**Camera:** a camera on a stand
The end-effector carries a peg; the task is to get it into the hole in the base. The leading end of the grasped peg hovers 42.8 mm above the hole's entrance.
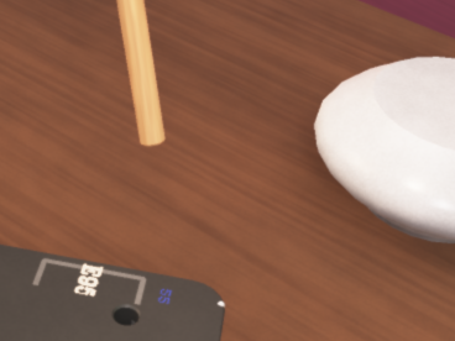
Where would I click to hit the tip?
(152,142)
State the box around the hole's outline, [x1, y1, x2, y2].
[113, 305, 139, 324]
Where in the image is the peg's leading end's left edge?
(142,144)
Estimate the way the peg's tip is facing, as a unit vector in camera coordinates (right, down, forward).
[0.18, 0.89, 0.42]
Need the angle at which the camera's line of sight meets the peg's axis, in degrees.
72
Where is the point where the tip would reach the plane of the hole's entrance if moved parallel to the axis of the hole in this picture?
(134,300)
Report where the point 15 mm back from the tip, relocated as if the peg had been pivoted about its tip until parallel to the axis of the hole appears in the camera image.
(161,74)
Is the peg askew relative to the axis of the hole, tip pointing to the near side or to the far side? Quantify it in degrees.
16 degrees to the near side
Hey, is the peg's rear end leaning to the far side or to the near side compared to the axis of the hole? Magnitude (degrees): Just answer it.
16 degrees to the far side
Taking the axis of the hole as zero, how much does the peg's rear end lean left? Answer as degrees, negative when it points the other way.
15
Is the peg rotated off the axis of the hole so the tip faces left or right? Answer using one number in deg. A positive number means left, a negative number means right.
-15
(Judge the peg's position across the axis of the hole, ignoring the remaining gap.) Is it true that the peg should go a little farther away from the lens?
No
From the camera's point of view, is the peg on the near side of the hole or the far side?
The far side.
